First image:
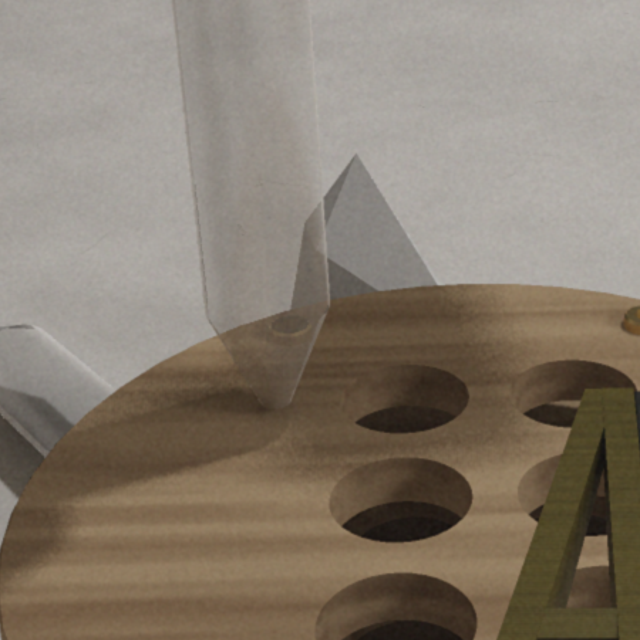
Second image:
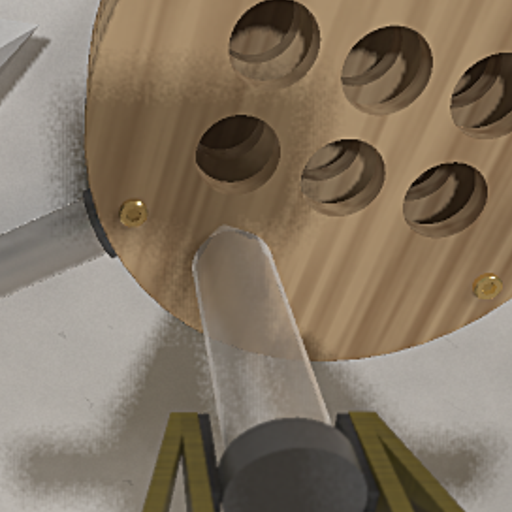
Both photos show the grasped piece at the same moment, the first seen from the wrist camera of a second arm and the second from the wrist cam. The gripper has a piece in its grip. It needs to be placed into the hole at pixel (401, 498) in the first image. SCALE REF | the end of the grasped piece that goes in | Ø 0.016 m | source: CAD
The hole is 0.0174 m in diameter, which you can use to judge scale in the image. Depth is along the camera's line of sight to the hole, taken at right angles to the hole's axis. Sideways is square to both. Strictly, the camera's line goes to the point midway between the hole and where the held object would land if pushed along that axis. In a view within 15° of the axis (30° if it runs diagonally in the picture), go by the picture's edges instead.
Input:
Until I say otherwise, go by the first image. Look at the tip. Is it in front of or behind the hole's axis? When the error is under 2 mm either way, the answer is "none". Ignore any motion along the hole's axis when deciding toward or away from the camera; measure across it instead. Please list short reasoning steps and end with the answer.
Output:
The first image: tip at [276, 400], hole at [401, 498]
The second image: tip at [223, 233], hole at [342, 178]
Let g be the gap along the axis, d the offset away from the first image's camera, and s the offset to the right in the first image
s ≈ -14.8 mm
In the first image it looks 13.7 mm out along the axis: 0.81 g + 0.58 d + 0.03 s = 13.7
In the second image it looks -3.1 mm out along the axis: 0.46 g - 0.6 d - 0.65 s = -3.1
Solving: g = 1.5 mm, d = 22.3 mm
=> behind
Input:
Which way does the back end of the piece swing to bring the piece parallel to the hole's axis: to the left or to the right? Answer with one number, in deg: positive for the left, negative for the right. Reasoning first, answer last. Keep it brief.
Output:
Tip at [276, 400]
50 mm back along its center line: [244, 42]
If it were straight, that would be at [244, 42]
The difference has a component of 0.0 px to the right
At about 8.53 px/mm, that's 0.0 / 8.53 = 0.0 mm
Its back end leans asin(0.0 / 50) = 0° that way
=> 0
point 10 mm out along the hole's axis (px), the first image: [397, 428]
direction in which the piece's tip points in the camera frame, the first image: [0.01, 0.91, 0.42]
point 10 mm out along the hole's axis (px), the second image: [354, 198]
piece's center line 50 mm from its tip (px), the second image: [260, 371]
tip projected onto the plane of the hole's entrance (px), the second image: [222, 230]
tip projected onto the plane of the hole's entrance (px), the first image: [276, 410]
